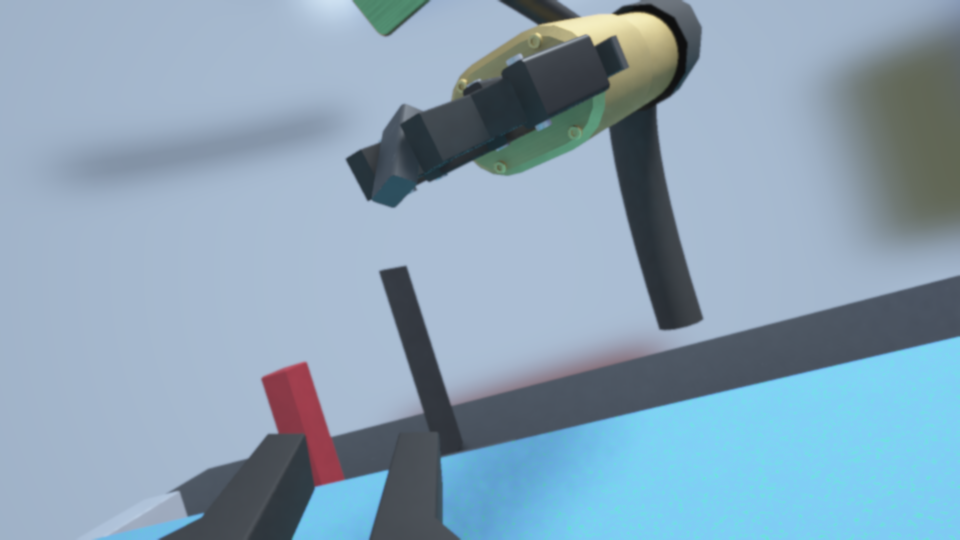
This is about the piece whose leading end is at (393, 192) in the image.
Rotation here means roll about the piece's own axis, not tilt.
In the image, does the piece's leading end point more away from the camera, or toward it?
toward
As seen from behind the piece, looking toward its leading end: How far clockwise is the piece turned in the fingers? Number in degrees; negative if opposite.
16.9
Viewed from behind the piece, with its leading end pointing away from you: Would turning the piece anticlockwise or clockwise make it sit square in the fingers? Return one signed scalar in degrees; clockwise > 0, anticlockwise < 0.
-16.9
